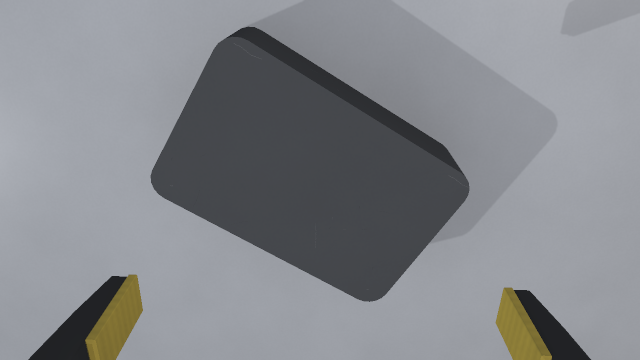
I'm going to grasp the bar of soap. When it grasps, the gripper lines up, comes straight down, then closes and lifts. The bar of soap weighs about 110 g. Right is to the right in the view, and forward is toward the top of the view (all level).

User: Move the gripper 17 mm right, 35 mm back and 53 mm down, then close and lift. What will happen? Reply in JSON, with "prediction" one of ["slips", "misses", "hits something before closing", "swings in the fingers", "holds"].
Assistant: {"prediction": "misses"}
